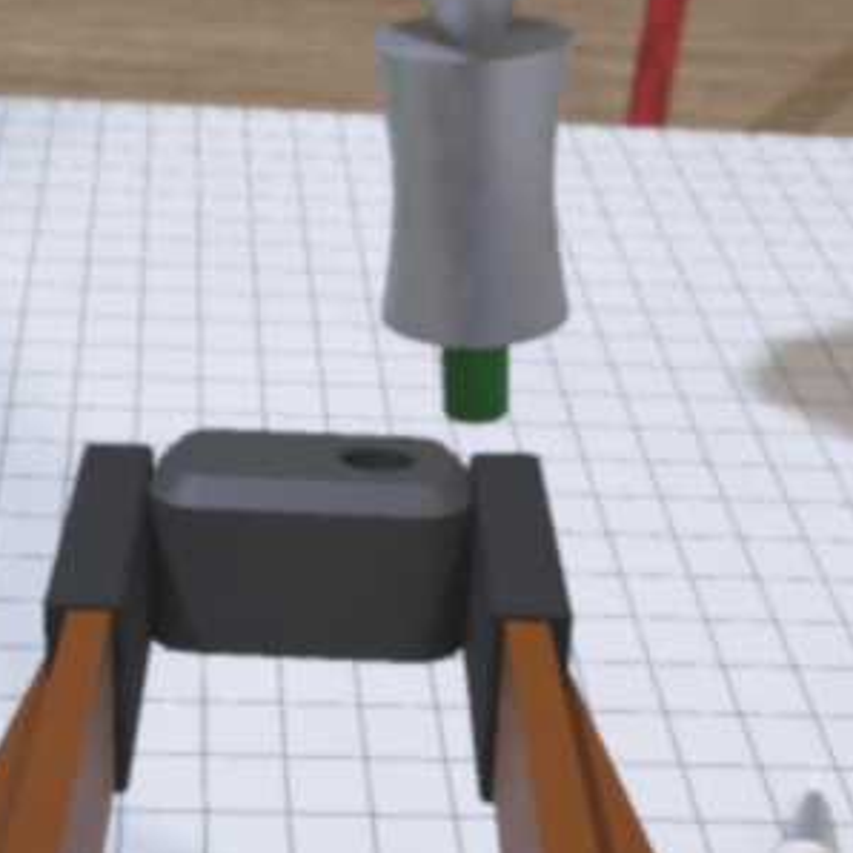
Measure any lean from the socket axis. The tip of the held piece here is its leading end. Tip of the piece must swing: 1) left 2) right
1
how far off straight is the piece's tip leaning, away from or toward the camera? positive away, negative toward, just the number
+6.9°
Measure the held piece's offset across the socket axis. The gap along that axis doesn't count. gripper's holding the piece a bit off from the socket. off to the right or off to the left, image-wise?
to the right
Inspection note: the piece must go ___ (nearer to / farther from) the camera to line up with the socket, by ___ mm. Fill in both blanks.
Nearer to, 12.7 mm
